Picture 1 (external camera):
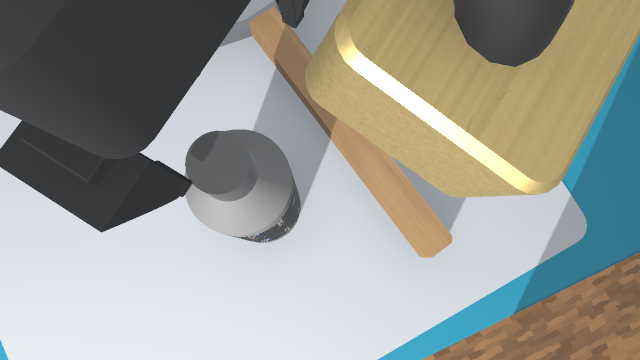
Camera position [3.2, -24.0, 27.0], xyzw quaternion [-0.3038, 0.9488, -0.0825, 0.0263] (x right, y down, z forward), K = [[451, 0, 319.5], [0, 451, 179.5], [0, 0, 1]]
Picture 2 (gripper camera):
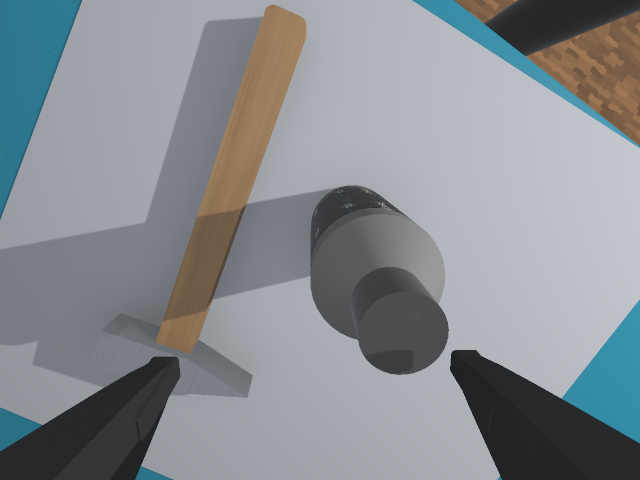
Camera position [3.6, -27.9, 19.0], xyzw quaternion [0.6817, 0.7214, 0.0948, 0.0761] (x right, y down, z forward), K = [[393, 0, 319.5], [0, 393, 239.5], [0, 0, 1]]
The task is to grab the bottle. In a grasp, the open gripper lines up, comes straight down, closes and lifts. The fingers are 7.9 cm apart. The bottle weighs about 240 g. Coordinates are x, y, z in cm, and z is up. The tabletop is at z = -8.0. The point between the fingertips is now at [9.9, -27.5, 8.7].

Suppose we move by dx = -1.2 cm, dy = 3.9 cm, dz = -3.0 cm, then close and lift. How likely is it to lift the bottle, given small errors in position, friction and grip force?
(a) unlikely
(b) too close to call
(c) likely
c

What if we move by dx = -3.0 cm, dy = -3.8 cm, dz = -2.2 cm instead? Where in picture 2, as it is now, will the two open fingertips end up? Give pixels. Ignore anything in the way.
[80, 241] and [324, 237]

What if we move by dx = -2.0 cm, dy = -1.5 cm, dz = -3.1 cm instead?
[163, 267] and [385, 263]
